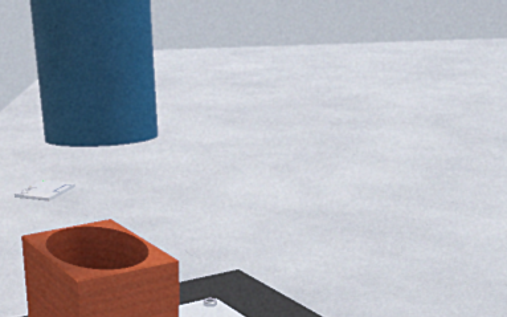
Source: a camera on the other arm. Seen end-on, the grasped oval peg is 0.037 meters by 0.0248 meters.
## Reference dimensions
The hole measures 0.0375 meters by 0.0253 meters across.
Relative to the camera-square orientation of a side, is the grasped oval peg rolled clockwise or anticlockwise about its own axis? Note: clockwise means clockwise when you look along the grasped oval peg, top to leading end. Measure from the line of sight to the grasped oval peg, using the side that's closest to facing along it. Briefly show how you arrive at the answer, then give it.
Across its leading end, its midline runs from [53, 145] to [144, 130]
Square to the camera, that would run from [49, 142] to [150, 132]
So it's rolled about 26° anticlockwise
So: Anticlockwise

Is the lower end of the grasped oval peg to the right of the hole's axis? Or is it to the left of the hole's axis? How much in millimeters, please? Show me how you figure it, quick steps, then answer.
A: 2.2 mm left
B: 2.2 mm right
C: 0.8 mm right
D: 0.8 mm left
Leading end at [99, 137], hole at [96, 246]
Gap along the axis ≈ 30.5 mm
Pushed straight in, it lands at [104, 257]
Its miss has a component of 8.2 px to the right
Scale that way ≈ 3.79 px/mm
Offset = 8.2 / 3.79 = 2.2 mm
So: B

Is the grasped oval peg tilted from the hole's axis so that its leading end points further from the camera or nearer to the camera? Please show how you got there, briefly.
If it were straight, the grasped oval peg would be seen about 77° from end-on
It's seen about 83° from end-on
Its top leans 83 - 77 = 6° further from the camera, so its leading end points nearer to the camera
So: Nearer

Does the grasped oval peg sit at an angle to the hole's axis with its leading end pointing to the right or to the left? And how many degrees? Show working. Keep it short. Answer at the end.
Leading end at [99, 137]
20 mm back along its center line: [92, 49]
If it were straight, that would be at [96, 50]
The difference has a component of 3.8 px to the left
At about 4.3 px/mm, that's 3.8 / 4.3 = 0.9 mm
Its top leans asin(0.9 / 20) = 3° that way, so its leading end points to the right
So: Right, 3°

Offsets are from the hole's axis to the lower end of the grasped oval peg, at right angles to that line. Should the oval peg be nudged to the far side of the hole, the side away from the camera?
Yes

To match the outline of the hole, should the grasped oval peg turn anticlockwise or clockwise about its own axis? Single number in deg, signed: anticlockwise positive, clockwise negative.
-2
